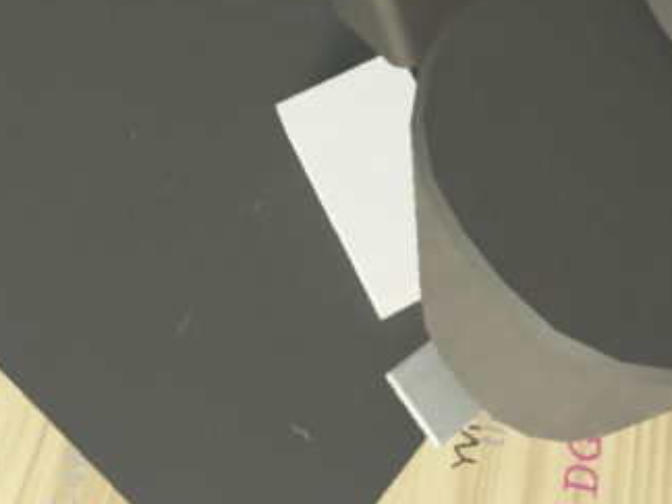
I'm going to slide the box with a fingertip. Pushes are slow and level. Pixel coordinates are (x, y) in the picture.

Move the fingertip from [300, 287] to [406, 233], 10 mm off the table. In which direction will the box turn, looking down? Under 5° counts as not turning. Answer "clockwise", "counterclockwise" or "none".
counterclockwise
